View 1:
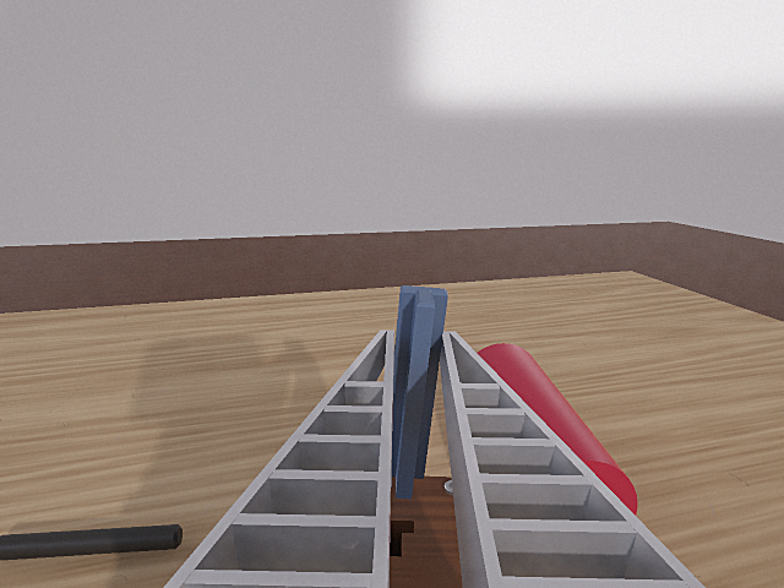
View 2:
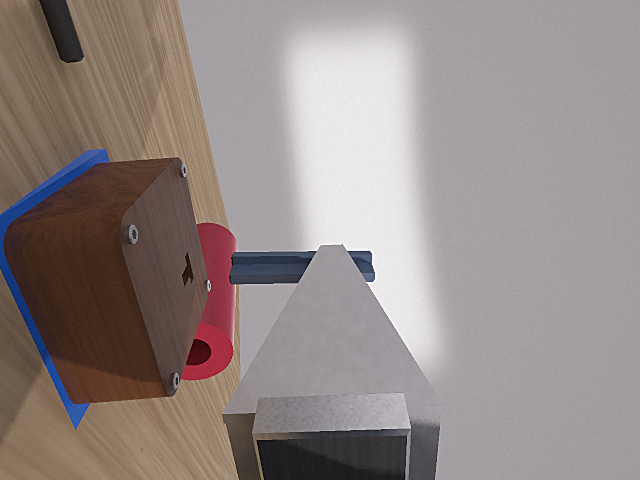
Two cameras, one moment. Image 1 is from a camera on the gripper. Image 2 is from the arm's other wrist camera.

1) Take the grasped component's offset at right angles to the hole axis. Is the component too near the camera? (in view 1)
No

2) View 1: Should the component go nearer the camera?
Yes

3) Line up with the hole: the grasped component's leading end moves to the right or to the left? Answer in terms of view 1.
Left

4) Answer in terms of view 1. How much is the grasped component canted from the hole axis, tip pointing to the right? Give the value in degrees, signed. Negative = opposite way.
-4

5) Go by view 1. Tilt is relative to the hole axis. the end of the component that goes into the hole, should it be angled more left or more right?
right

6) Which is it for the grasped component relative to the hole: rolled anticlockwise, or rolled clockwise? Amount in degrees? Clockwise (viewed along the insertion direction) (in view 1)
0°

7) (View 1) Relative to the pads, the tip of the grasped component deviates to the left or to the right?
Left
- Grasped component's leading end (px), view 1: (403, 485)
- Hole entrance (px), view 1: (392, 537)
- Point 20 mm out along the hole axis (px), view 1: (393, 478)
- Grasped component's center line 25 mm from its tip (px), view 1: (412, 404)
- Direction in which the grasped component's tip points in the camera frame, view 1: [-0.08, 0.93, 0.36]
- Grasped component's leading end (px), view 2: (231, 271)
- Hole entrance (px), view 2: (187, 272)
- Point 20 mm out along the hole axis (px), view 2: (241, 268)
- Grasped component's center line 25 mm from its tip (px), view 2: (297, 270)
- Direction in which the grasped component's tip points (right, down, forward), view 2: [-1.00, 0.01, -0.05]
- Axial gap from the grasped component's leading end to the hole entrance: 15.5 mm
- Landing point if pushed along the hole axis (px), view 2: (190, 275)
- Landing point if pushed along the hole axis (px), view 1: (402, 530)
